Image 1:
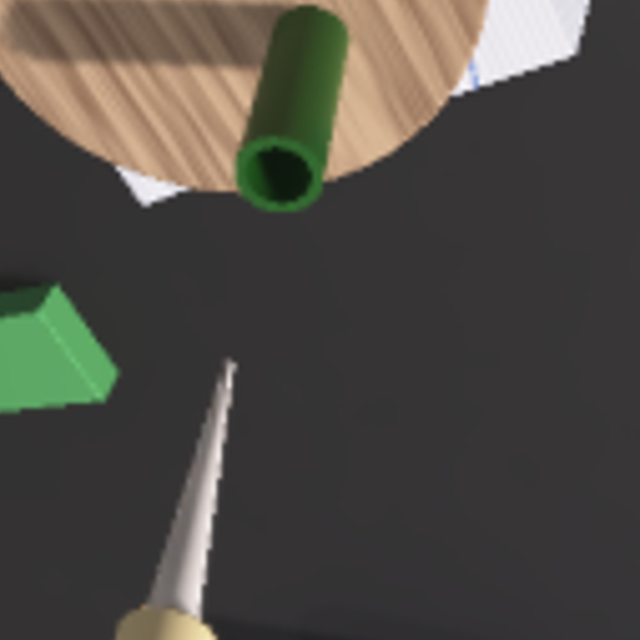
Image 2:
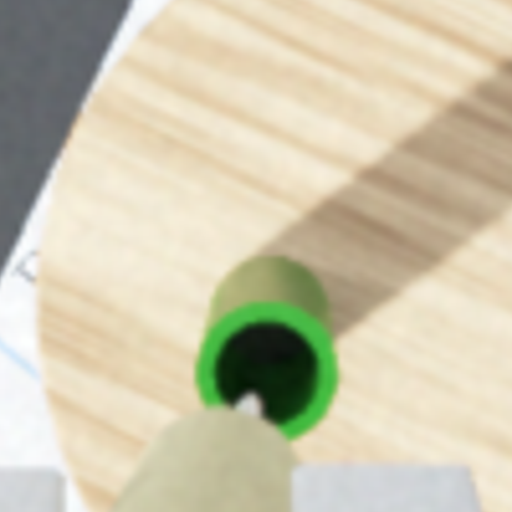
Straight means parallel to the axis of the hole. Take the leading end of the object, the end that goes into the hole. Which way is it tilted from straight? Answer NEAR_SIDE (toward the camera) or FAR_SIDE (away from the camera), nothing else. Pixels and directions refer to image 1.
NEAR_SIDE
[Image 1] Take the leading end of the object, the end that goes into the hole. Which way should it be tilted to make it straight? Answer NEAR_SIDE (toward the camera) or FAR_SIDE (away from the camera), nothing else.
FAR_SIDE
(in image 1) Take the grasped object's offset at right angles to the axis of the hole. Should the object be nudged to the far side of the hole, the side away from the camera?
No
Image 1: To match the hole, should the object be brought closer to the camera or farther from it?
Closer
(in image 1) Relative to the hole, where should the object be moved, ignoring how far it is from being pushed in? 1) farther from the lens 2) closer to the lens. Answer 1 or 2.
2
